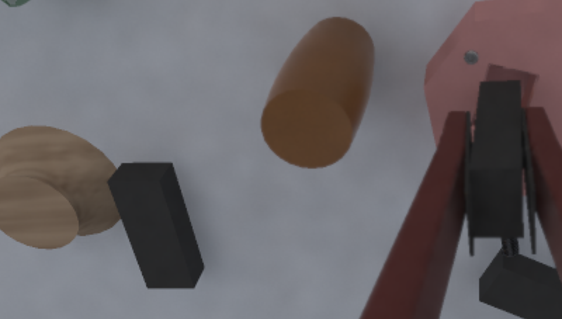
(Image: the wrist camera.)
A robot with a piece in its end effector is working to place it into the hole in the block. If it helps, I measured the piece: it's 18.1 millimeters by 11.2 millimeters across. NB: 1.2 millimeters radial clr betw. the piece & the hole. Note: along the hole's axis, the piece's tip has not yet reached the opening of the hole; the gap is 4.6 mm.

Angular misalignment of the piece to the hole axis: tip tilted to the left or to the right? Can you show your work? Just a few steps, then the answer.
Tip at (501, 110)
30 mm back along its center line: (499, 162)
If it were straight, that would be at (505, 170)
The difference has a component of 5.8 px to the left
At about 4.11 px/mm, that's 5.8 / 4.11 = 1.4 mm
Its rear end leans asin(1.4 / 30) = 3° that way, so its tip points to the right
Answer: Right
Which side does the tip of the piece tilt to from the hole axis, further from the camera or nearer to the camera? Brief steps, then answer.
Tip at (501, 110)
30 mm back along its center line: (499, 162)
If it were straight, that would be at (505, 170)
The difference has a component of 7.9 px nearer to the camera
At about 3.38 px/mm, that's 7.9 / 3.38 = 2.3 mm
Its rear end leans asin(2.3 / 30) = 4° that way, so its tip points further from the camera
Answer: Further
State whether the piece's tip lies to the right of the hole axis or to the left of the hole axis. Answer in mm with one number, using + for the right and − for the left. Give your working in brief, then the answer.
Tip at (501, 110), hole at (503, 102)
Gap along the axis ≈ 4.6 mm
Pushed straight in, it lands at (501, 102)
Its miss has a component of 2.8 px to the left
Scale that way ≈ 3.48 px/mm
Offset = 2.8 / 3.48 = 0.8 mm
Answer: -0.8
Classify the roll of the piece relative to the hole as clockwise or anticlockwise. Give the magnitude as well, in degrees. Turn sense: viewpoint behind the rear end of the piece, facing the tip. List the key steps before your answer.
Across its tip, its midline runs from (481, 110) to (521, 109)
Matched to the hole, that would run from (482, 105) to (520, 115)
So it's rolled about 17° anticlockwise
Answer: Anticlockwise, 17°
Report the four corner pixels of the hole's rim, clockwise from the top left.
(490, 66), (536, 76), (516, 136), (472, 126)
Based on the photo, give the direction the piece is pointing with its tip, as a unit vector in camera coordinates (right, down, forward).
[0.12, -0.46, 0.88]
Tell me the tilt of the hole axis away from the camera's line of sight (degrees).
29°
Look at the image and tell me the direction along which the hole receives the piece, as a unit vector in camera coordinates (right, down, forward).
[0.06, -0.53, 0.85]
